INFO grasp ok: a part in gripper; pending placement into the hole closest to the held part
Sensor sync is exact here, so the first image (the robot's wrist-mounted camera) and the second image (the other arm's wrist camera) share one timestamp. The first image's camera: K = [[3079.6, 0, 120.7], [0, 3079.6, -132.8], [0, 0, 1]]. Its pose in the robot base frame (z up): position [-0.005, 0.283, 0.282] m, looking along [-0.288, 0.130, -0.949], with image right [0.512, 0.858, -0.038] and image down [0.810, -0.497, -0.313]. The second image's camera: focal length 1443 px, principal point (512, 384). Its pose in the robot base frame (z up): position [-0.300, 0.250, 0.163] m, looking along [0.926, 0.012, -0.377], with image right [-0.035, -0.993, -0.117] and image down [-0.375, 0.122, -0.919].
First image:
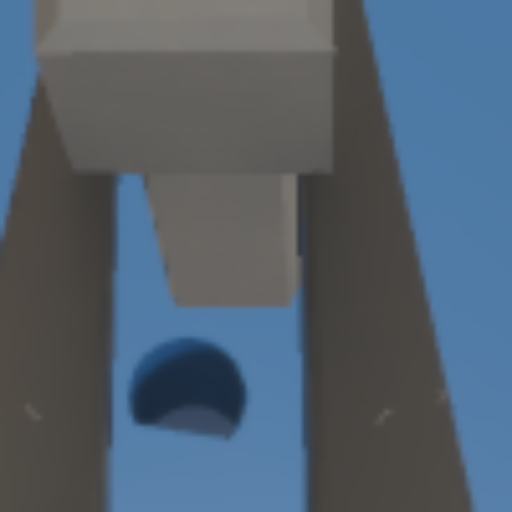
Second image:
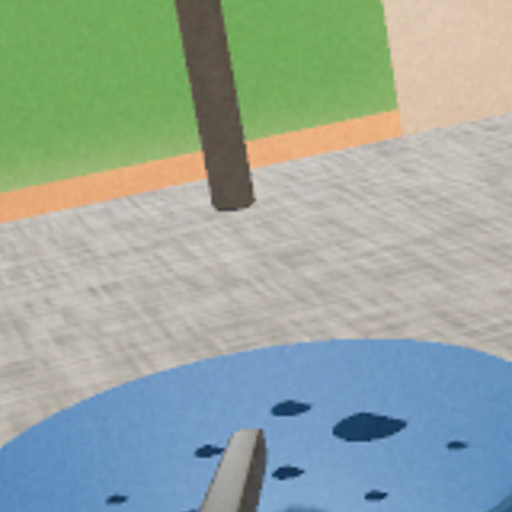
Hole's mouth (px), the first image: (187, 396)
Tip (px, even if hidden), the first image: (233, 272)
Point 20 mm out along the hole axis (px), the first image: (182, 350)
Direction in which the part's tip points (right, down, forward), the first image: [0.06, 0.32, 0.95]
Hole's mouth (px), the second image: (292, 407)
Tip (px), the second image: (234, 206)
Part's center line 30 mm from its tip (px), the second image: (205, 44)
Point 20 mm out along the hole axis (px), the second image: (273, 312)
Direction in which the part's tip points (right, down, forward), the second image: [0.10, 0.92, 0.39]
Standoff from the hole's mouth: 41 mm
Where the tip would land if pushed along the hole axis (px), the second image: (274, 408)
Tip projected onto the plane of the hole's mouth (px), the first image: (235, 379)

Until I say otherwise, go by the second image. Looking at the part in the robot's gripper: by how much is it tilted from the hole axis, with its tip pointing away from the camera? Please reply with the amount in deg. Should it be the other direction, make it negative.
0.9

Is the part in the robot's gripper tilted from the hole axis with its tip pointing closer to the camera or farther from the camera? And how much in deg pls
Farther, 0.9°

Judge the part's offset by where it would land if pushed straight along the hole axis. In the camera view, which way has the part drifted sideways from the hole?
To the left

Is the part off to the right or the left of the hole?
It's off to the left.

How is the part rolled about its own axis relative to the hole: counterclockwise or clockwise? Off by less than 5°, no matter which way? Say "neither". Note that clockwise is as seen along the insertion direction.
Counterclockwise

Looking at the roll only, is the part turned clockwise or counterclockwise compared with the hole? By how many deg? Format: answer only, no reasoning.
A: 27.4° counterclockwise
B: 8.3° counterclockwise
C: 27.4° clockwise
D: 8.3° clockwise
B

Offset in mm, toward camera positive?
-1 mm

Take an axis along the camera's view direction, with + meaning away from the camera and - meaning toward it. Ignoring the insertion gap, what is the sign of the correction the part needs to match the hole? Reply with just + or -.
-

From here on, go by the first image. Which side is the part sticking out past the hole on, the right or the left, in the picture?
right

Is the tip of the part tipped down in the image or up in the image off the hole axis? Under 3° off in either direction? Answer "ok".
ok
